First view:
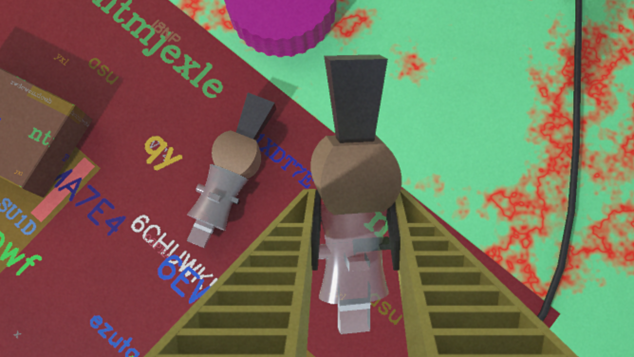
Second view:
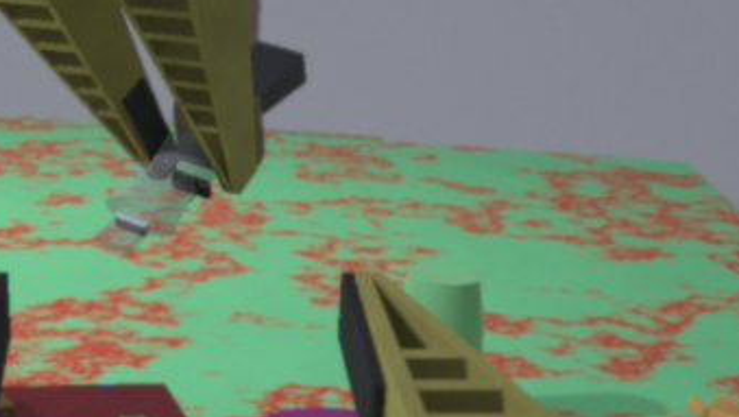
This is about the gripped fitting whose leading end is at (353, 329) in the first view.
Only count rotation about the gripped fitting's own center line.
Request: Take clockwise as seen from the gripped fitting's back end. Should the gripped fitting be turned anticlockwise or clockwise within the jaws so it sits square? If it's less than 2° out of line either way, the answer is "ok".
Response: clockwise

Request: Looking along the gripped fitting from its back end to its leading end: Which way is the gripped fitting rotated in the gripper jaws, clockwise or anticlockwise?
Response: anticlockwise

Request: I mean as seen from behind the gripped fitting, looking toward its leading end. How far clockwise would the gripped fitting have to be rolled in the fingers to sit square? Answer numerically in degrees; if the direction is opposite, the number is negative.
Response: 11
